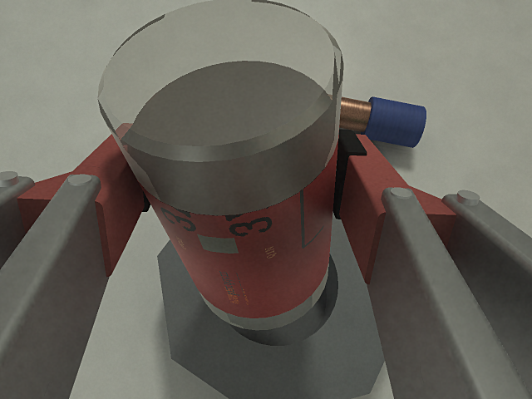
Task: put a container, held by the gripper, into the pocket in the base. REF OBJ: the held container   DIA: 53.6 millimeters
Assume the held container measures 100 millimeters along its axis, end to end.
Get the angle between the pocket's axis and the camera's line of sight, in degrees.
15
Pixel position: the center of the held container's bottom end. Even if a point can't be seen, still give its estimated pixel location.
(262, 266)
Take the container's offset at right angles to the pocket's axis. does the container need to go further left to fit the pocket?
no
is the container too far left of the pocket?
yes
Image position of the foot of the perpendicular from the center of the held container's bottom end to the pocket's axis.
(282, 261)
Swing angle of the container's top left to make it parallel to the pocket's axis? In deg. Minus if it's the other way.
-9
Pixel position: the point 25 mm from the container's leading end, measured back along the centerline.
(255, 235)
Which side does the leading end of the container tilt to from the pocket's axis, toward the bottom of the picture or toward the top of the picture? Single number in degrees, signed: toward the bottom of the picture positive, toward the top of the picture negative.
+10
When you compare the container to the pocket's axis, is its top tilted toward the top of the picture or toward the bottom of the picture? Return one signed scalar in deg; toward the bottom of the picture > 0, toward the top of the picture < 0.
-10
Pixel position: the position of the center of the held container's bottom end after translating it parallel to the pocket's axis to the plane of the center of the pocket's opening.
(258, 284)
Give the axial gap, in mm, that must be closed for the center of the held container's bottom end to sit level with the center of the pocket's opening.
Unclear when looking along the axis: probably 21 to 42 mm. A side view would settle it.
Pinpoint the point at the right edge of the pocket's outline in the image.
(338, 280)
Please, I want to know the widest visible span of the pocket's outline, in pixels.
127
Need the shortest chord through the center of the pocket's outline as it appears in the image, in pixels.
123
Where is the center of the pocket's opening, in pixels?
(276, 279)
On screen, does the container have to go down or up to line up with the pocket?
Up
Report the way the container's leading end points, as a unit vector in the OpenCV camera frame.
[0.09, 0.58, 0.81]
